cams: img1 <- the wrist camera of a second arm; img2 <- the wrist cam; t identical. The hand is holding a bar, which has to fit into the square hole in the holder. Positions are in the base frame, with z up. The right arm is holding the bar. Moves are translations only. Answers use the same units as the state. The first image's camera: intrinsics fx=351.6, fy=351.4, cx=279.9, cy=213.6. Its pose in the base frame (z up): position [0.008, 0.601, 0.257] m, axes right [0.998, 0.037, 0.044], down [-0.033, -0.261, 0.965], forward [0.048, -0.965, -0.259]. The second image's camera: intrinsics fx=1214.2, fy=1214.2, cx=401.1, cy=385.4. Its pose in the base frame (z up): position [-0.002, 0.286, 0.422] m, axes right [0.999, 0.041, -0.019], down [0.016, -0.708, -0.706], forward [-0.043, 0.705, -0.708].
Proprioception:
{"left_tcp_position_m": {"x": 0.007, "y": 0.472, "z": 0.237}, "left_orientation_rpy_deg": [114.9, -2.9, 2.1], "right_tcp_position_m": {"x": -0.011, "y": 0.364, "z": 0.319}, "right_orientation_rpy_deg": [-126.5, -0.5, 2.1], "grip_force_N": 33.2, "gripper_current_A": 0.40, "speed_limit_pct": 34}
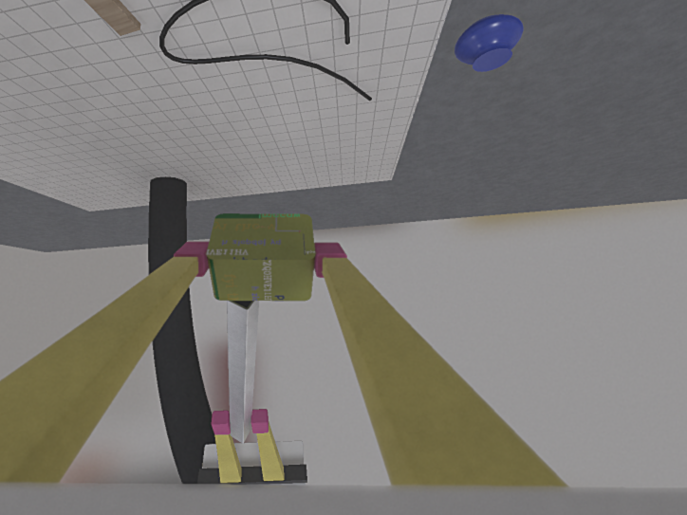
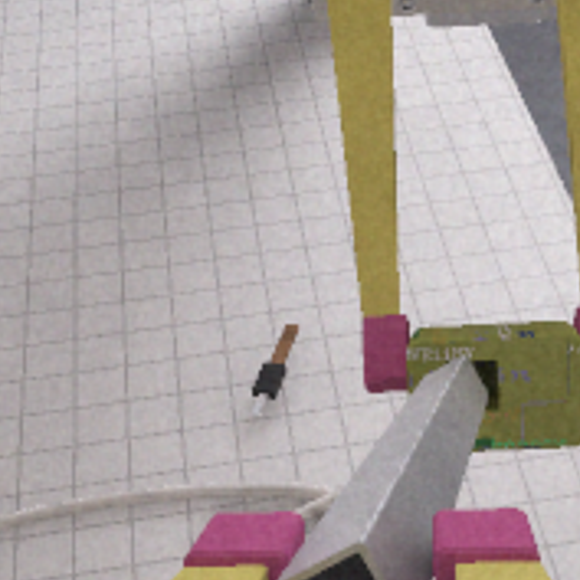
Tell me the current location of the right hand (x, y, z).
{"x": -0.011, "y": 0.364, "z": 0.319}
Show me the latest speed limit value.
34%
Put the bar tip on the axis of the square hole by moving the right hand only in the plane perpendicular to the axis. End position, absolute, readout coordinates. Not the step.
{"x": -0.008, "y": 0.363, "z": 0.318}
